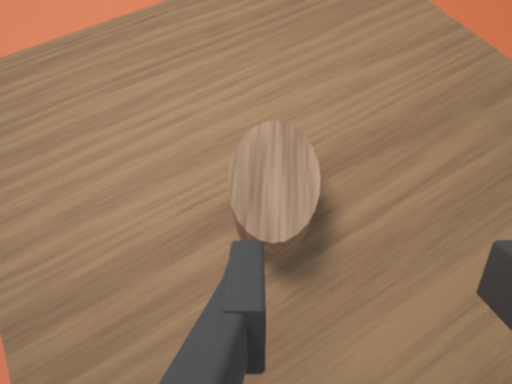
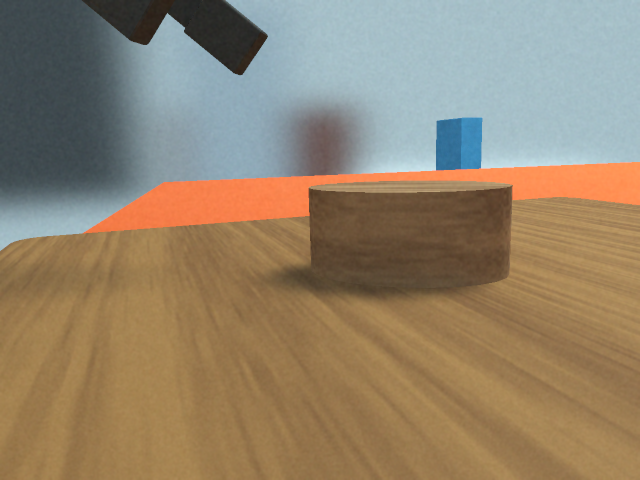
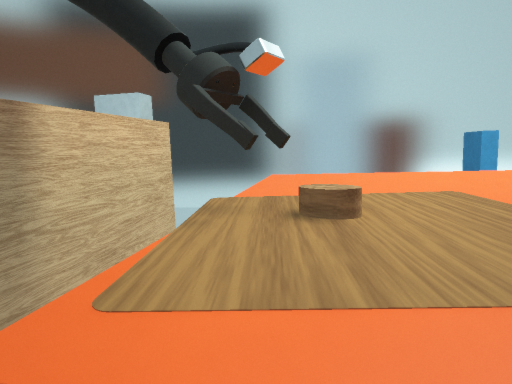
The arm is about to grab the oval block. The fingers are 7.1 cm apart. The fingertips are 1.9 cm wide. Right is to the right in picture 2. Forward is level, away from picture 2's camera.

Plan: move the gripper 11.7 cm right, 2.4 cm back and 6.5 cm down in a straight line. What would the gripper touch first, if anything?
The oval block
